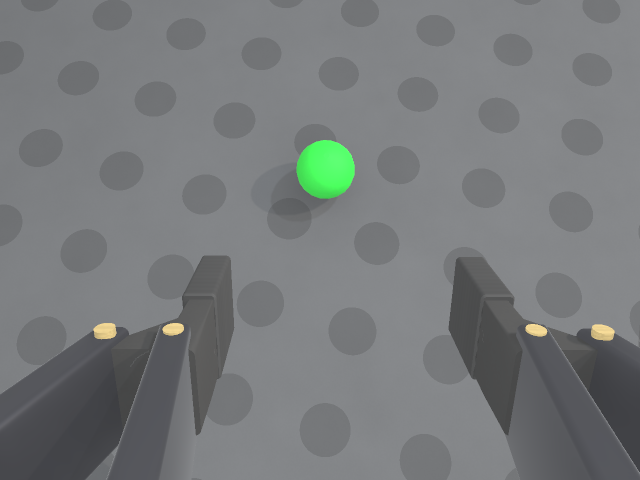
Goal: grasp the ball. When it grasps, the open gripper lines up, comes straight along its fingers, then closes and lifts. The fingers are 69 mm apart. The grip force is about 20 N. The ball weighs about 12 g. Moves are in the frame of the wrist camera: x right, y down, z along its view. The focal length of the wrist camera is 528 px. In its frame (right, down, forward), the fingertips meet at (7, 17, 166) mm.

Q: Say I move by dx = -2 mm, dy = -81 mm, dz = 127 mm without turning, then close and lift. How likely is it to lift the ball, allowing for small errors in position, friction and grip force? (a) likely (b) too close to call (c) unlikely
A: c
